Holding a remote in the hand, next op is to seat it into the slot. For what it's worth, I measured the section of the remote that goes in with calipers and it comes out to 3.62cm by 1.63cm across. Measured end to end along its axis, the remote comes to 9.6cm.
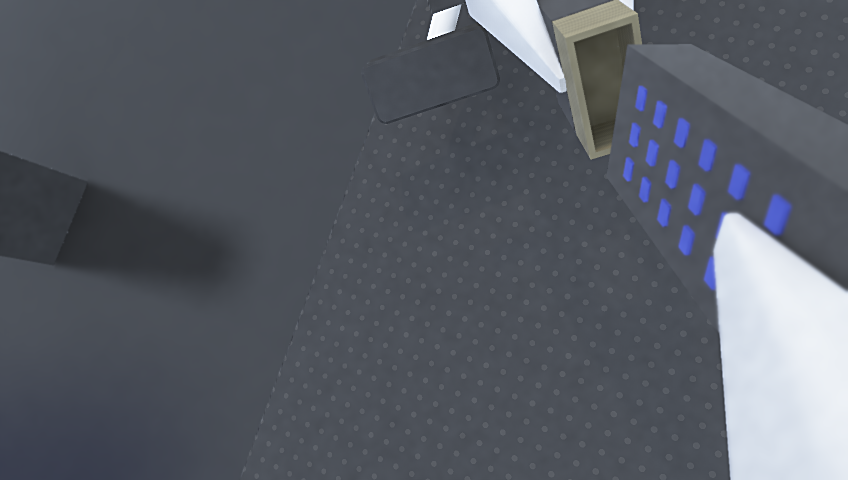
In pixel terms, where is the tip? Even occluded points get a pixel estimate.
x=645, y=112
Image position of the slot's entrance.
x=612, y=91
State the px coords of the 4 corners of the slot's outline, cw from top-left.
x=573, y=42, x=631, y=22, x=648, y=136, x=595, y=152
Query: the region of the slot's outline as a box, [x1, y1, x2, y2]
[573, 22, 648, 152]
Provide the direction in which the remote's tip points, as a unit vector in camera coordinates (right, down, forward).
[-0.03, -0.50, 0.87]
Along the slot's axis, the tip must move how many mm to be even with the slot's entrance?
24.1 mm
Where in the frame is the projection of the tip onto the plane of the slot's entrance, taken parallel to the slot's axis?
x=619, y=84
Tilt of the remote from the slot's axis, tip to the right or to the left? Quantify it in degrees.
left, 0.9°
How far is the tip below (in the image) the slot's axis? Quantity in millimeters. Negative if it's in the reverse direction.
-2.2
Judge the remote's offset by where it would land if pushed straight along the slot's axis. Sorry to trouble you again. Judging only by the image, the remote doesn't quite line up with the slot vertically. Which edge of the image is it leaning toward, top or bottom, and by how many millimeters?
Top, 2.2 mm
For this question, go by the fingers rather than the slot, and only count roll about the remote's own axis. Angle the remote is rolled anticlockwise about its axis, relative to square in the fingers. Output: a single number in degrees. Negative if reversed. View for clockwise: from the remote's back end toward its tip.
0.0
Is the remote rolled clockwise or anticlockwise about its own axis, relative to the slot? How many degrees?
clockwise, 18.6°
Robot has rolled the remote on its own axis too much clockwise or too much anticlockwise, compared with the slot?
clockwise
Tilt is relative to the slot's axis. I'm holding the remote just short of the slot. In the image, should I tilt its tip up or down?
Up
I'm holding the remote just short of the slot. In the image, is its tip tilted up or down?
Down
